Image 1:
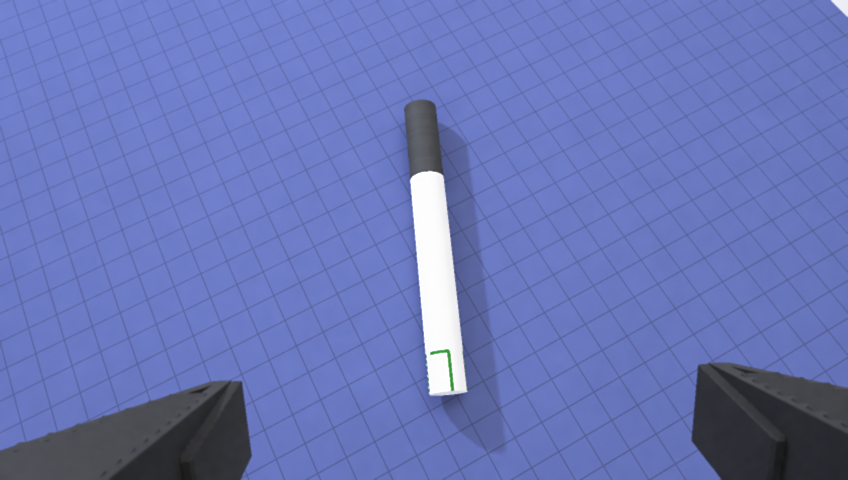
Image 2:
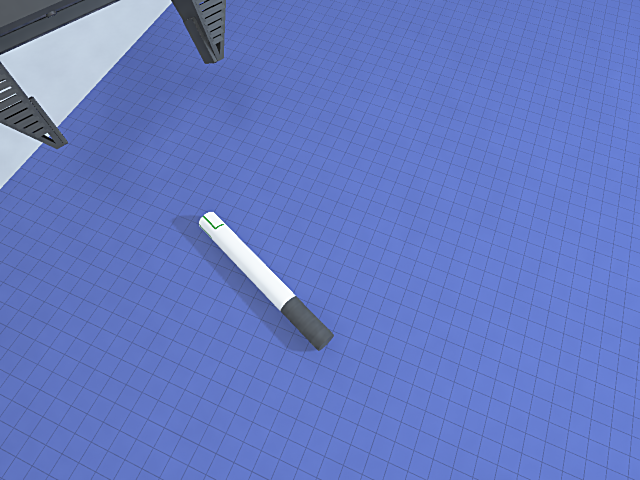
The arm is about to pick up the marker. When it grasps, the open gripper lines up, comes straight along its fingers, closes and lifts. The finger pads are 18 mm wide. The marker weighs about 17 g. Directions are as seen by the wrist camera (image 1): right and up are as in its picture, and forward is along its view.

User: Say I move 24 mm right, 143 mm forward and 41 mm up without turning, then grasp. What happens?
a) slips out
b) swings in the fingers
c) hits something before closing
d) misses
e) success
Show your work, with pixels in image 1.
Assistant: Open fingertips: (395, 231) and (596, 223)
Their height above the table: 9 mm
Way in: clear.
The fingers overlap it by 15 mm from their tips.
Width at the pads: 15 mm
Once gripped, the pads press on it head-on.
Weight: about 17 g
Center of mass: (432, 236)
The pads can hold that.
Answer: e
